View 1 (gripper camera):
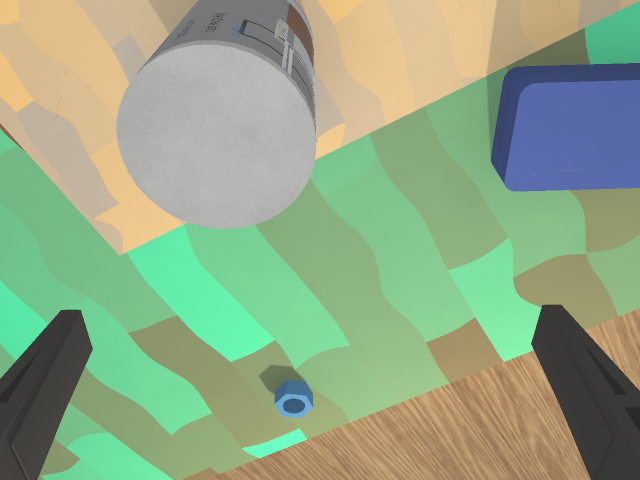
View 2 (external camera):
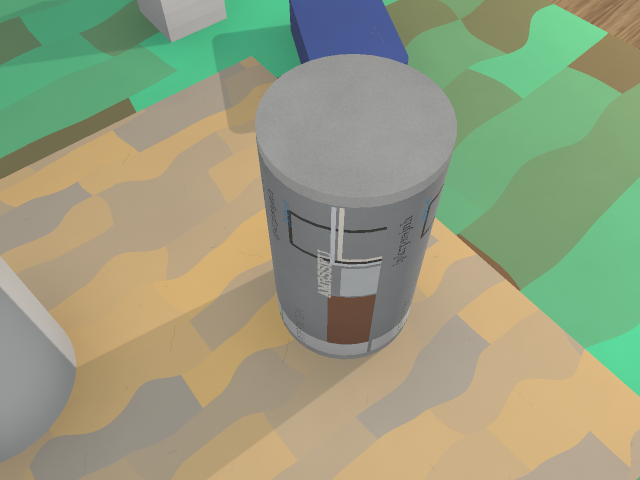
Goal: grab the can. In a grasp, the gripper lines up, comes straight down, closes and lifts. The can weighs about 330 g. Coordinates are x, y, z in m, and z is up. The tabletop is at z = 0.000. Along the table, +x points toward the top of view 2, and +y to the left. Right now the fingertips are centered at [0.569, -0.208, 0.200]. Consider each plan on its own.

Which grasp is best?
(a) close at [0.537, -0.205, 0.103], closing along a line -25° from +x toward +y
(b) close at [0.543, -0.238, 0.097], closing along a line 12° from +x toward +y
(a)

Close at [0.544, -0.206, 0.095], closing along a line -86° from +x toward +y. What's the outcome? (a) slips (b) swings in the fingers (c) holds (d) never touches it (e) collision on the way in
c

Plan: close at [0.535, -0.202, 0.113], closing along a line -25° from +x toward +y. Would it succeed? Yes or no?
Yes

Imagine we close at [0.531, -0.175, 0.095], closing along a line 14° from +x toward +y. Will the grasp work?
No

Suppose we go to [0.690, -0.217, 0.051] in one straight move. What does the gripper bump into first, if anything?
Nothing

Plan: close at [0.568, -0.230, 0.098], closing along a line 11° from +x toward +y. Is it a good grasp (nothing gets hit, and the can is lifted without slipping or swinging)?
No

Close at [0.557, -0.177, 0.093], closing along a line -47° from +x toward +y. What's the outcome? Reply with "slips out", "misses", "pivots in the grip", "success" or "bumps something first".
slips out

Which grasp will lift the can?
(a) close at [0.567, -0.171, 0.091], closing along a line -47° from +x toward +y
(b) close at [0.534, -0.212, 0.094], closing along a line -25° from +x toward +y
(b)
